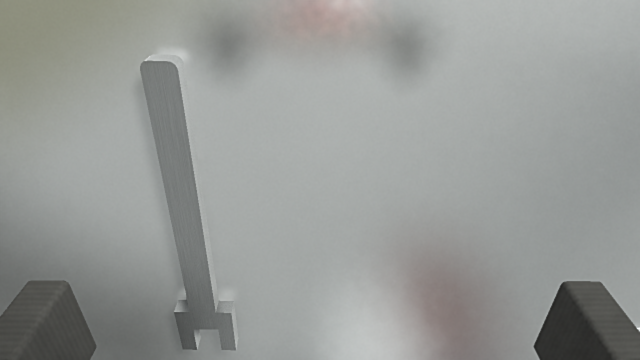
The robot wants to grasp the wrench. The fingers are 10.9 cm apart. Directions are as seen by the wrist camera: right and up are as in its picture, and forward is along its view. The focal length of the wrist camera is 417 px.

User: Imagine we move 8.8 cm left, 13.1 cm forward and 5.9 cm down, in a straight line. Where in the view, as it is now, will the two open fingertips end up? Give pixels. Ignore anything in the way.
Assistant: (59, 346) and (258, 346)

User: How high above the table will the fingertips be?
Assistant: 2.2 cm

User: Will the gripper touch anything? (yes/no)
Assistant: no

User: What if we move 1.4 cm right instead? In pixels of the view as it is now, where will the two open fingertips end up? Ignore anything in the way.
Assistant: (145, 315) and (605, 315)

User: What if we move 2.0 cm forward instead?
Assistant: (124, 292) and (507, 292)
